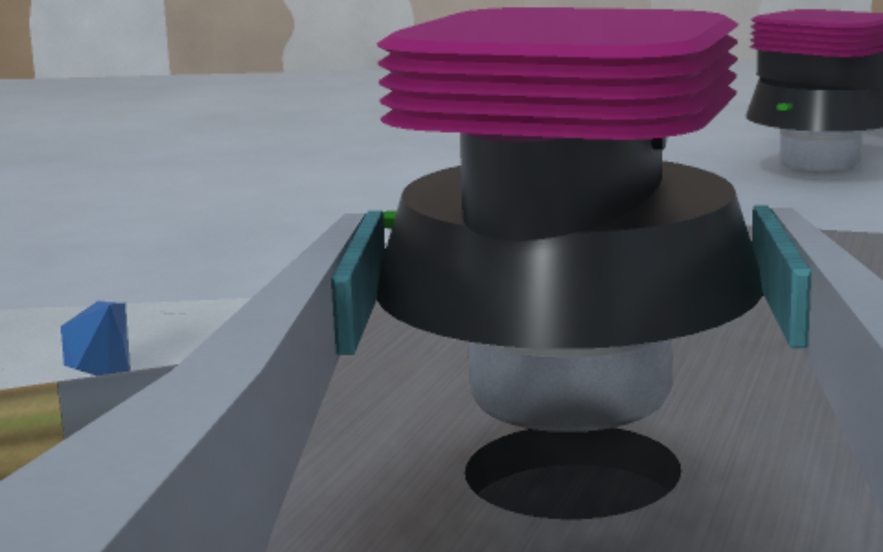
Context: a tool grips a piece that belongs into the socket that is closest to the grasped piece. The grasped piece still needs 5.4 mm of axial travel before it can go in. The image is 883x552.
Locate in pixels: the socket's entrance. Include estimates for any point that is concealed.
(573, 468)

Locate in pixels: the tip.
(570, 392)

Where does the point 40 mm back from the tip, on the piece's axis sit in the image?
(567, 83)

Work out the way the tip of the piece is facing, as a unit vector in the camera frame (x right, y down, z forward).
[0.01, 0.96, 0.29]

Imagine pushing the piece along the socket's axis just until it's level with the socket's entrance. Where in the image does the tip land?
(571, 431)

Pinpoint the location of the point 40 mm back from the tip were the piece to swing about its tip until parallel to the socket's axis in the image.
(567, 83)

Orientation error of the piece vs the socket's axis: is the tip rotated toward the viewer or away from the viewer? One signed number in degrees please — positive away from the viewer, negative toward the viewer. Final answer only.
0.0

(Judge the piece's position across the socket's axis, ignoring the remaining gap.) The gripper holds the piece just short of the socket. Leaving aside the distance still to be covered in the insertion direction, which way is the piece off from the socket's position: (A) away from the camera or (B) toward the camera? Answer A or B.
A

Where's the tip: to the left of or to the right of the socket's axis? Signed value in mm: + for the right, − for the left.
-0.2

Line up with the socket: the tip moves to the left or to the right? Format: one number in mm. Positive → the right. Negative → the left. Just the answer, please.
0.2

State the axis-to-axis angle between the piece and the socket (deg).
0.0 degrees

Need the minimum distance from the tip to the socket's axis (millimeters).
11.0 mm
